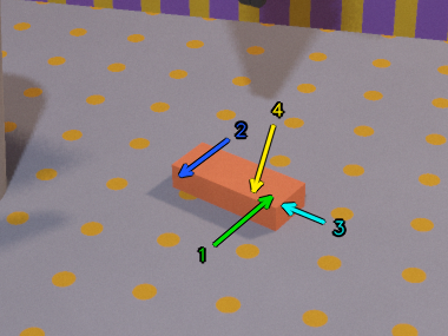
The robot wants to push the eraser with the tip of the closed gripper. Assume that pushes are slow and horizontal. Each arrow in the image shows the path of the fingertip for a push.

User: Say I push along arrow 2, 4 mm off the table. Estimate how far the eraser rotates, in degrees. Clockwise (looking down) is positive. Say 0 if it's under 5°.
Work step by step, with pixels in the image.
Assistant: The push goes from [227, 140] to [181, 175].
In the image, it goes mostly left.
The center of mass is at [237, 185].
The push's line passes above the center of mass.
Pushing left, above the center of mass, turns it counterclockwise.
Answer: -29
